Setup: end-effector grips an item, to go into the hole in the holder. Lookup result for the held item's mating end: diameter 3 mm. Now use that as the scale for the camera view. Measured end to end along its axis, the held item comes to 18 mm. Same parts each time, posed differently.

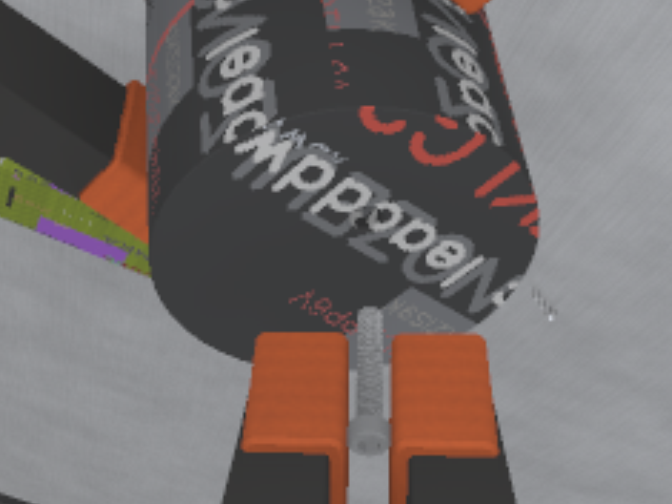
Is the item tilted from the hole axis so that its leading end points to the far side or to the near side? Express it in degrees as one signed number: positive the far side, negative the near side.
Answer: 2

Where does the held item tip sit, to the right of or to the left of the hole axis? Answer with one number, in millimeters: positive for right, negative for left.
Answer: -1

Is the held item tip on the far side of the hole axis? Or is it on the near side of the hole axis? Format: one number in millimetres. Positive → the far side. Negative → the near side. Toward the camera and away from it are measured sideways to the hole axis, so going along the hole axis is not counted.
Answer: 8

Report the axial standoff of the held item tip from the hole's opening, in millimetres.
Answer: 8

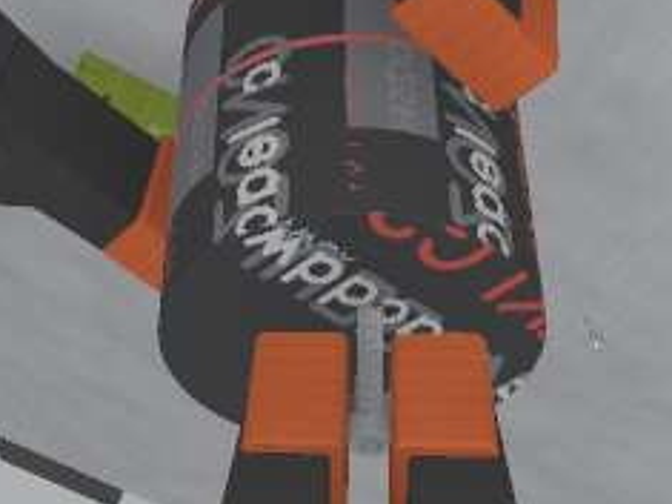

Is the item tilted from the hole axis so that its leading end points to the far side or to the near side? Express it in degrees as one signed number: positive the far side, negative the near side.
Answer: 2

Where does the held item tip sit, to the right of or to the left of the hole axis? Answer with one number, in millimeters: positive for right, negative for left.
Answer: 0

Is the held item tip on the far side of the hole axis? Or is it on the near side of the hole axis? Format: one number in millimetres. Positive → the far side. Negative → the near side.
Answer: 0

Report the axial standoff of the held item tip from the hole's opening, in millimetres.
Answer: 0

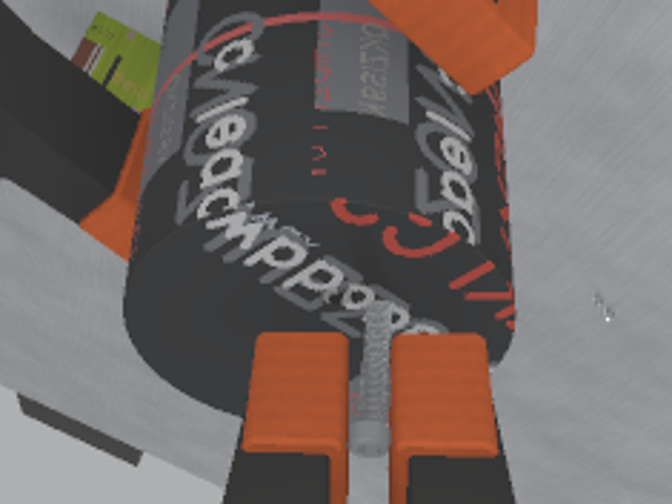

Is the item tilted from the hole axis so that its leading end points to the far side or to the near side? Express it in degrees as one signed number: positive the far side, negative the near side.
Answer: -5

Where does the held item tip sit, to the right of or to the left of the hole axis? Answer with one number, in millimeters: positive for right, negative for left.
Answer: 5

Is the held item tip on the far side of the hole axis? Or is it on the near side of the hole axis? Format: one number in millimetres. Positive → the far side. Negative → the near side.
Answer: 1

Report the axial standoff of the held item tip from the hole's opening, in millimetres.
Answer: 0

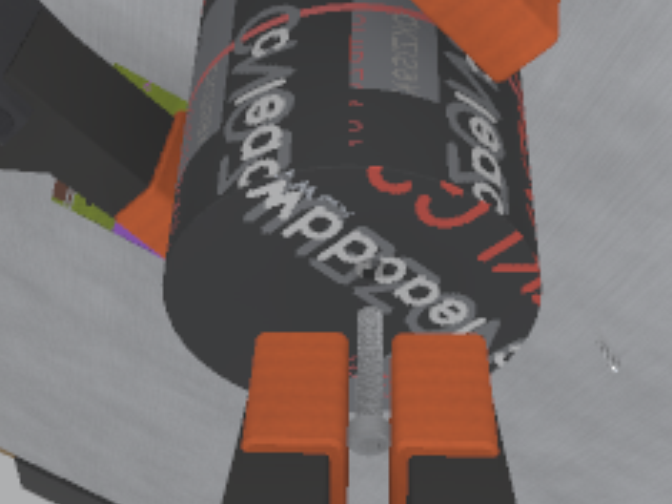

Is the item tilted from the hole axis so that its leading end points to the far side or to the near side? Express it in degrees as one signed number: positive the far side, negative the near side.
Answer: 0

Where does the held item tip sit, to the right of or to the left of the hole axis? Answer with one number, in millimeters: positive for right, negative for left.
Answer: 0

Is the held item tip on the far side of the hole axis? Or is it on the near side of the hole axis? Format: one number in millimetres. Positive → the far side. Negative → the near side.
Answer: 0

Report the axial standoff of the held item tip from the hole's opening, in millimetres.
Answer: 7

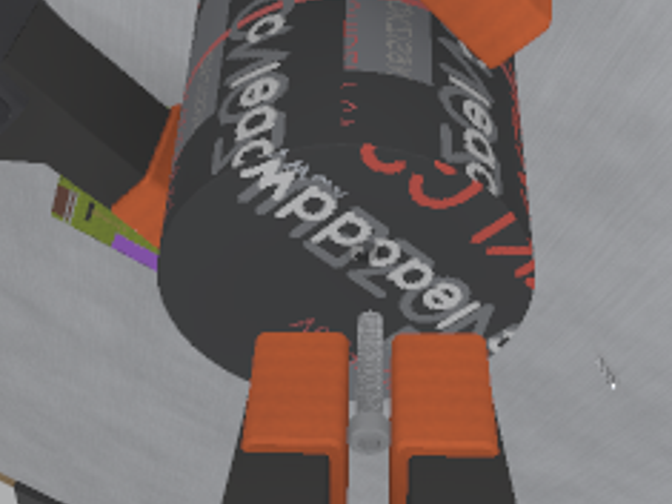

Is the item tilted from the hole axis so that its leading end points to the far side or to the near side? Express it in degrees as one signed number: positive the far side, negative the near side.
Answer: 2

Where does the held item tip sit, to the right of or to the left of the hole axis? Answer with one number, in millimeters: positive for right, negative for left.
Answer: 1

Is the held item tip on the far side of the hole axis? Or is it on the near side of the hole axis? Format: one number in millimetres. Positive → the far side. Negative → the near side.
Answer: 2

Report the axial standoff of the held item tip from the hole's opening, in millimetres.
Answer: 8

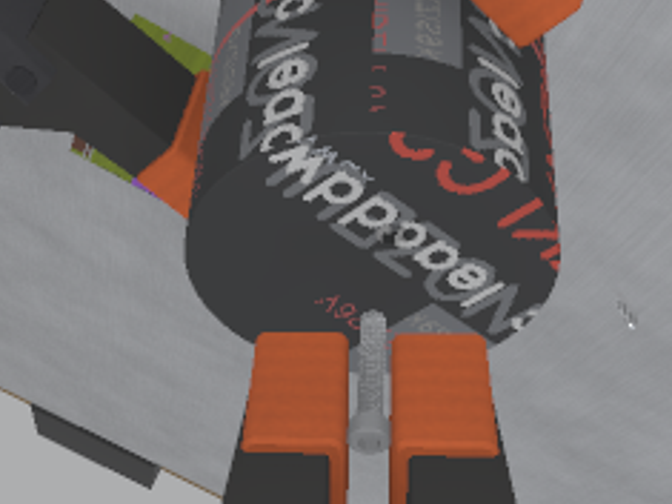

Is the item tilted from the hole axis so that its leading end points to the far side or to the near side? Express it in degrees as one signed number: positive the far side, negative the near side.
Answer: 6

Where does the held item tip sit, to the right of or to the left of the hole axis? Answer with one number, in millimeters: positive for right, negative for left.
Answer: -2

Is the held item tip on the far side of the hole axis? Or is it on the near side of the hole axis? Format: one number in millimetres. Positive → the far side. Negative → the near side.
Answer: 2

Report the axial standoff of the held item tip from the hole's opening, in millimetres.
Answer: 11

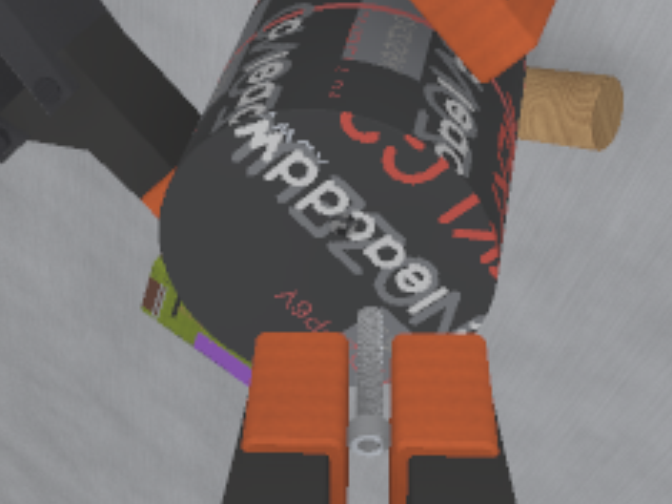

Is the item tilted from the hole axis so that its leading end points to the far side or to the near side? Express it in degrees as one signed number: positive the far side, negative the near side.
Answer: -9

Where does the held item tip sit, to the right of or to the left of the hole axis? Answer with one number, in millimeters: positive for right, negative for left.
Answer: 6

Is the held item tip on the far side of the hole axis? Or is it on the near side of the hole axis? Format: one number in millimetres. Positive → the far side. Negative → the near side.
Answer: -5

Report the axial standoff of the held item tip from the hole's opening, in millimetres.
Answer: 21

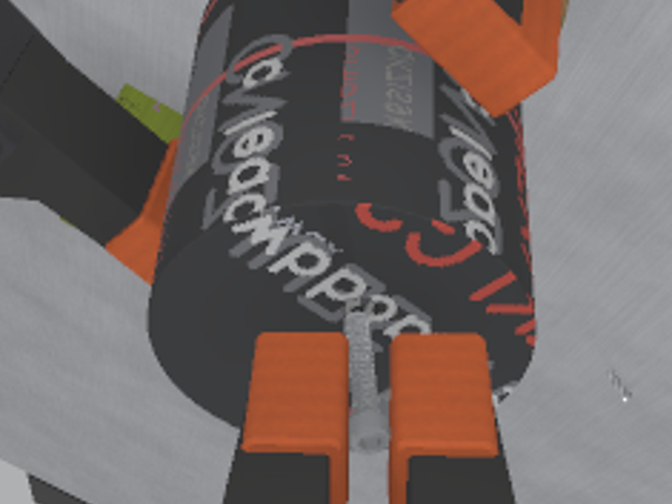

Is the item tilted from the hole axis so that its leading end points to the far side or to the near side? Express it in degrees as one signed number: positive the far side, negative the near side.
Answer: 3

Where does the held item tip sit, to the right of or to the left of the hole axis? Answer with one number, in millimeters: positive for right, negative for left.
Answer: 0

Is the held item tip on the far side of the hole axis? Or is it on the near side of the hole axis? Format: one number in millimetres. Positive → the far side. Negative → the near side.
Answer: 1

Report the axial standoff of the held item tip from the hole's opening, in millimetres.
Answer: 0
